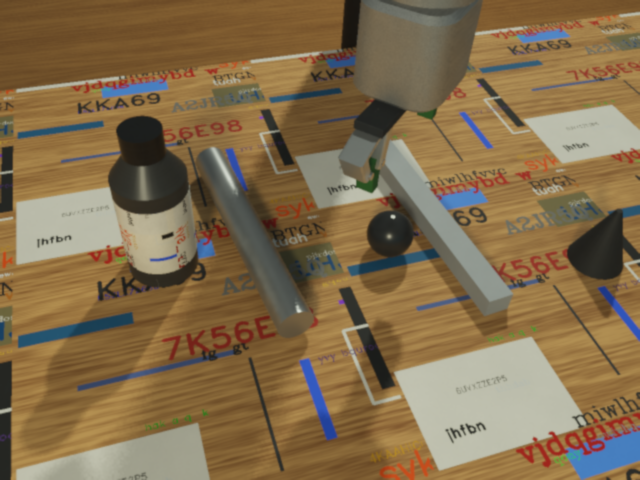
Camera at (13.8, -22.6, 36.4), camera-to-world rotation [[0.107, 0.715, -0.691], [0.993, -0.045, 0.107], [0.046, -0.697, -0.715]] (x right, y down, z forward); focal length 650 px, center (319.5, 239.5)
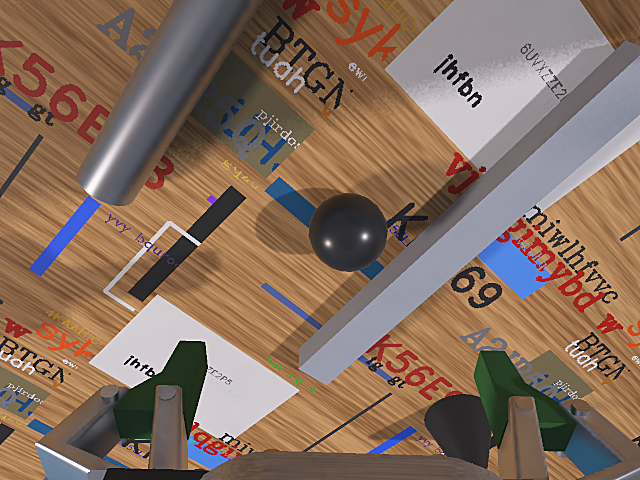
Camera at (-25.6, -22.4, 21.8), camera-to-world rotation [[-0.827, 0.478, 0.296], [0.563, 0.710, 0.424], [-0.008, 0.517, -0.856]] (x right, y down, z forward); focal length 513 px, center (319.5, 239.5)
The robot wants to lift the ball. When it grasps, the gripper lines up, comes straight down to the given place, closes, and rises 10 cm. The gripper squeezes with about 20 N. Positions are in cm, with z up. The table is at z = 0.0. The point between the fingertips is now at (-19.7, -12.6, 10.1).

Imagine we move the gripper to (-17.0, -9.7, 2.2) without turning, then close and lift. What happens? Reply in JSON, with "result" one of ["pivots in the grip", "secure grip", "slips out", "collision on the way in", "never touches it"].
{"result": "never touches it"}

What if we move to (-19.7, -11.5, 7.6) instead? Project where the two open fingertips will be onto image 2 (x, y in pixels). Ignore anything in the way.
(241, 325) and (472, 333)

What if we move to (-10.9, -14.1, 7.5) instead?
(23, 376) and (237, 383)

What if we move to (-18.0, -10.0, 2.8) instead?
(246, 293) and (427, 299)
